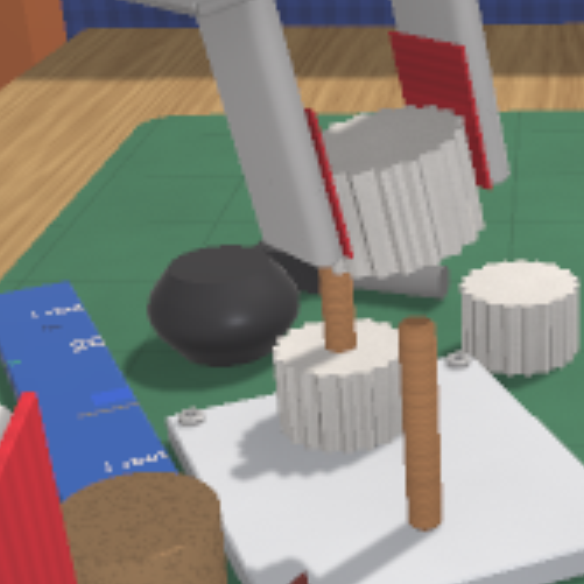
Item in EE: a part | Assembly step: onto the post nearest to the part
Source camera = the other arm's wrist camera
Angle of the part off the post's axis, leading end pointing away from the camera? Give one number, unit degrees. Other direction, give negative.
+3

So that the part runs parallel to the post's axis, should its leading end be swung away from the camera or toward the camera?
Toward

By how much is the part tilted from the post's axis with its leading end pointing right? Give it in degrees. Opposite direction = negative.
+10

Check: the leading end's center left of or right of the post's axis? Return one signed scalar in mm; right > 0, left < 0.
-2.2

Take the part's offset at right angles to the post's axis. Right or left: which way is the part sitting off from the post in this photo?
left
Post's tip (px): (416, 321)
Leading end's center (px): (401, 238)
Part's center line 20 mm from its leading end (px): (377, 140)
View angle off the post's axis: 66°
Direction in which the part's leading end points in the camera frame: [0.20, 0.82, 0.54]
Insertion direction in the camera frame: [0.03, 0.87, 0.50]
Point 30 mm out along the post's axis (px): (410, 173)
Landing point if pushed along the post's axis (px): (405, 315)
